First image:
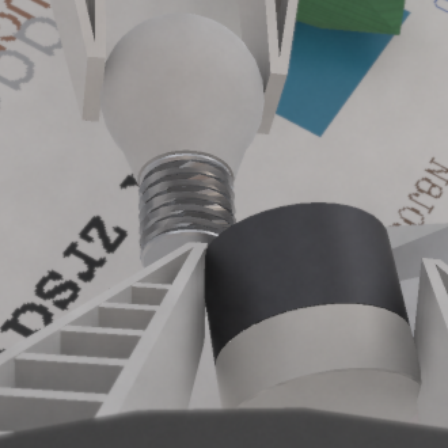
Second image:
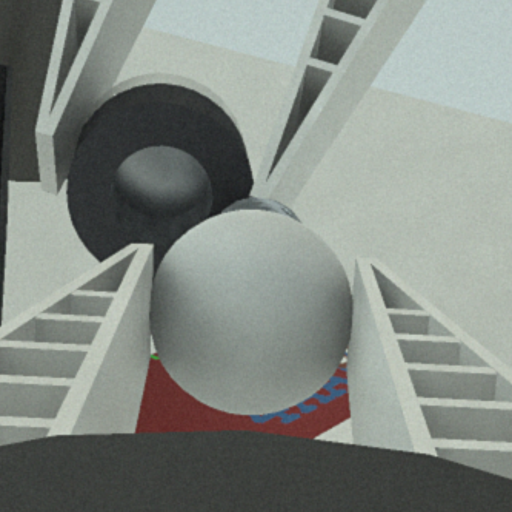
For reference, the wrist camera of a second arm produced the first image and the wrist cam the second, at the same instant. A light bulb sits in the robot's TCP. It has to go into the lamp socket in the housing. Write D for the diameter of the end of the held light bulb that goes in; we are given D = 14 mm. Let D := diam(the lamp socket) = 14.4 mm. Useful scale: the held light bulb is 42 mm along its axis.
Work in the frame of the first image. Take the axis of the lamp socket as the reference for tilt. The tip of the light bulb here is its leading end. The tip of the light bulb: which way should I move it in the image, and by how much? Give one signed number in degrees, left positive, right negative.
-5°
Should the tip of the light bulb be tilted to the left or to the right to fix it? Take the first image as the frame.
The tip should be tilted to the right.
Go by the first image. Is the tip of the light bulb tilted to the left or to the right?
The tip is tilted to the left.
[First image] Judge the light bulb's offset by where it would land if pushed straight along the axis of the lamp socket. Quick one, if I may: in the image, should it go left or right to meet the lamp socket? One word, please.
right
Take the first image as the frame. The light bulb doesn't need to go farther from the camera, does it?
No, it doesn't.
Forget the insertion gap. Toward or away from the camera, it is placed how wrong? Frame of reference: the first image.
Too far away from the camera
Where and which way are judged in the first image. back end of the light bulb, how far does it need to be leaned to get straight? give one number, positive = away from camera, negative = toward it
-2°
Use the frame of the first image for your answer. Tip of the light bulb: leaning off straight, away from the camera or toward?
Toward
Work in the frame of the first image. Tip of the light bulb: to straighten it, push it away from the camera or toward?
Away
